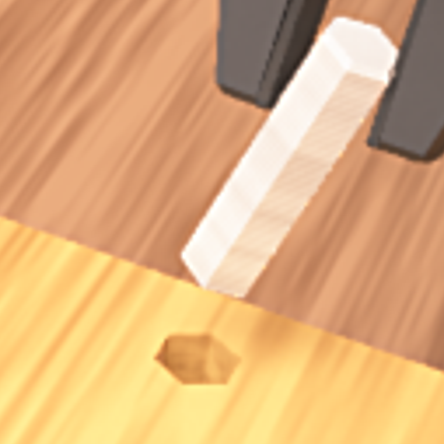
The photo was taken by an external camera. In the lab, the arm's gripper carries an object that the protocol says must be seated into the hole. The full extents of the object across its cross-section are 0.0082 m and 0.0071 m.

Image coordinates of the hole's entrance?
(197,358)

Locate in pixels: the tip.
(217,269)

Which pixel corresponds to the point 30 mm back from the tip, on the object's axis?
(361,50)

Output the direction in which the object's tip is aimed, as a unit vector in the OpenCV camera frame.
[-0.33, 0.69, 0.64]

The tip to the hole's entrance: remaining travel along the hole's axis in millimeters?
12.0 mm

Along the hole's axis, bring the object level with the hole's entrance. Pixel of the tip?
(198,364)

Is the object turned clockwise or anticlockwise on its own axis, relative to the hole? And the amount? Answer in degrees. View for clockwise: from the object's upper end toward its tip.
Clockwise, 2.9 deg

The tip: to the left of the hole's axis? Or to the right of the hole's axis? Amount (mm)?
Right, 0.2 mm

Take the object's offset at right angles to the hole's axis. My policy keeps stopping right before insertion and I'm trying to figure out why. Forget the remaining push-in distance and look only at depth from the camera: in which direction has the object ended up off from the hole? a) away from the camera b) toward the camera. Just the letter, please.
b

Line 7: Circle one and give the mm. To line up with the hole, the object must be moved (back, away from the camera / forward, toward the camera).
Back, away from the camera, 0.9 mm

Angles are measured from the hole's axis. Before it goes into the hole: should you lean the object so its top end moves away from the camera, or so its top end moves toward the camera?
away

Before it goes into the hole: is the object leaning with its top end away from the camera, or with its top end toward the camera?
toward

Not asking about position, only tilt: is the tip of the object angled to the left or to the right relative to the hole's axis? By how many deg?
Left, 16.8 deg

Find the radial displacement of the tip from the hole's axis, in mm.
0.9 mm
